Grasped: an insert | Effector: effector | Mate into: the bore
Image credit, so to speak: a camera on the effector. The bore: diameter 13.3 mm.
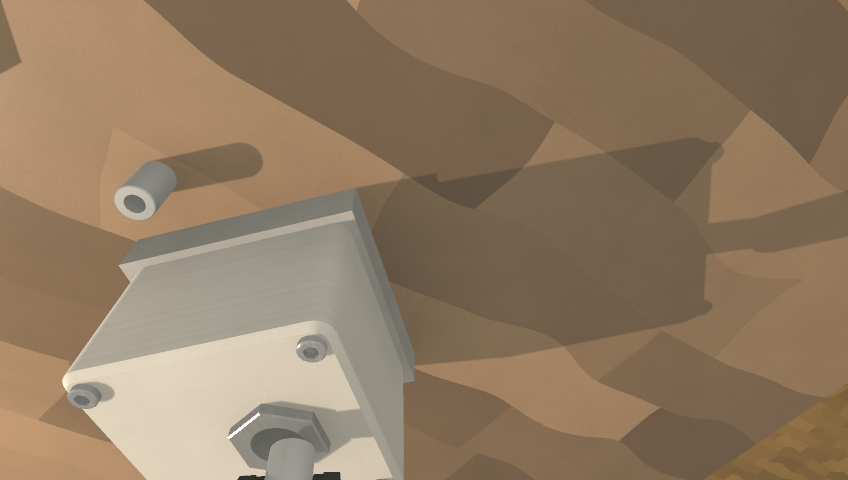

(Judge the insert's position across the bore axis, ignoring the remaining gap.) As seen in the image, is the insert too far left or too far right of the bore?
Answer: Too far right
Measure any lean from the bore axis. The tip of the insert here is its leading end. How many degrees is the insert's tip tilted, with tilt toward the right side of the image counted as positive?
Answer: -2.8°
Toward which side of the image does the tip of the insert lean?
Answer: Left
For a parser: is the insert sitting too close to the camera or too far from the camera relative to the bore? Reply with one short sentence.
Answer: It is too close to the camera.
